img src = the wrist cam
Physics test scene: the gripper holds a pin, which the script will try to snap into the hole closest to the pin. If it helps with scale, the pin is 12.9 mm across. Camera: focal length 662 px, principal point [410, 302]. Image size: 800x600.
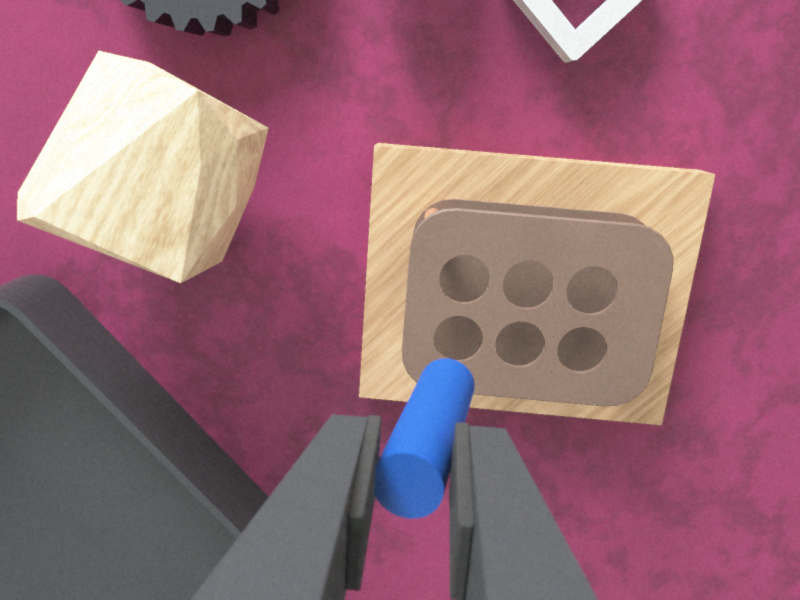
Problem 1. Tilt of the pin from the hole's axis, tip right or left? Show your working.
Tip at [447, 384]
30 mm back along its center line: [422, 447]
If it were straight, that would be at [448, 449]
The difference has a component of 25.6 px left
At about 5.23 px/mm, that's 25.6 / 5.23 = 4.9 mm
Its rear end leans asin(4.9 / 30) = 9° that way, so its tip points right
So: right
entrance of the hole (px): [458, 339]
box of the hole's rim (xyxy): [433, 315, 482, 362]
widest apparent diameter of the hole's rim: 49 px
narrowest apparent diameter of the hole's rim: 46 px
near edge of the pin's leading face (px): [446, 358]
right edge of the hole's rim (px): [482, 338]
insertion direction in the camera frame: [0.05, -0.30, 0.95]
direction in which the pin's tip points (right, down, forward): [0.21, -0.29, 0.93]
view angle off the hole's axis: 20°
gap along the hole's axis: 30.0 mm
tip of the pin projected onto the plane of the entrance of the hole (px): [446, 339]
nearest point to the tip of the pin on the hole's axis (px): [460, 384]
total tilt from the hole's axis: 9°
